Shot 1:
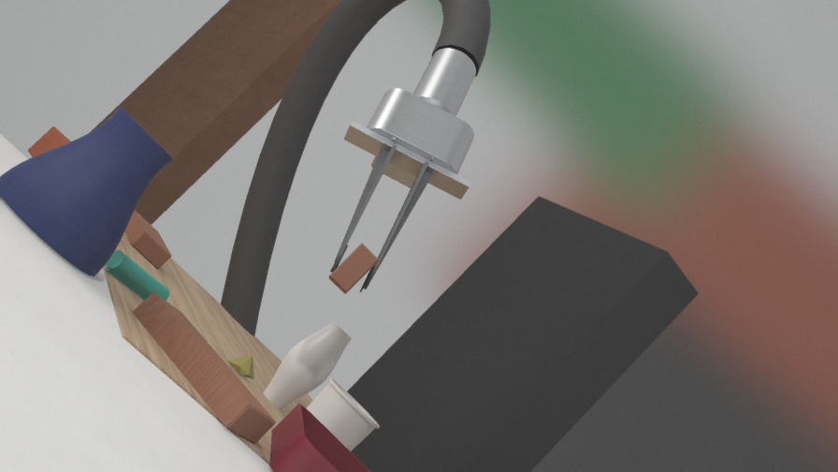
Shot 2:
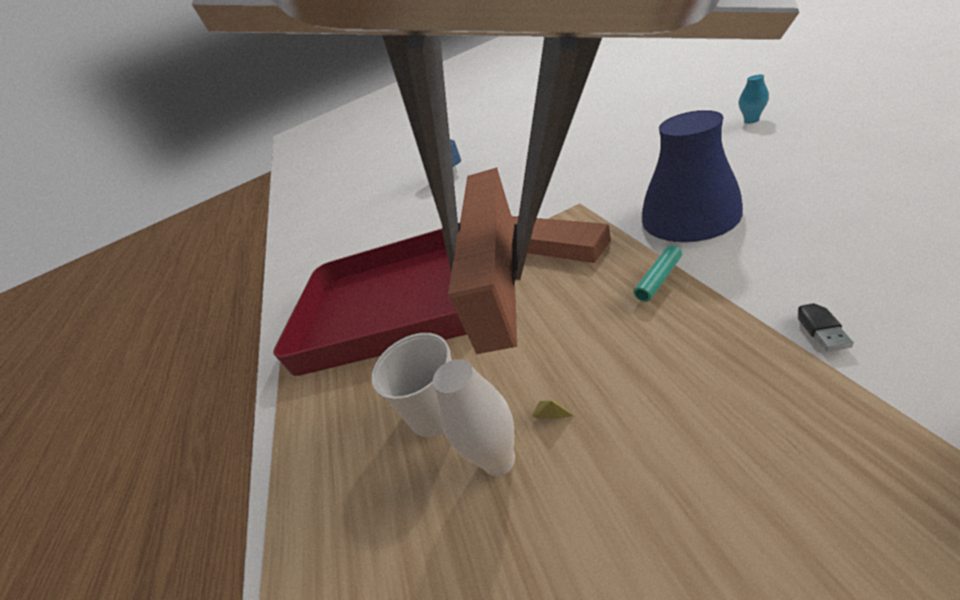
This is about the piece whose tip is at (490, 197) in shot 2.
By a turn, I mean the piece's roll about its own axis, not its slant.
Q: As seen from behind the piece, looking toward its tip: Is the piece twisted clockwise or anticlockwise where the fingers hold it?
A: Anticlockwise
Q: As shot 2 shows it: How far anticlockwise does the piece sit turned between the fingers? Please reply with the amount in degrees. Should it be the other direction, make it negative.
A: 18
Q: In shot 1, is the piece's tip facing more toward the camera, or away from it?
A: Toward
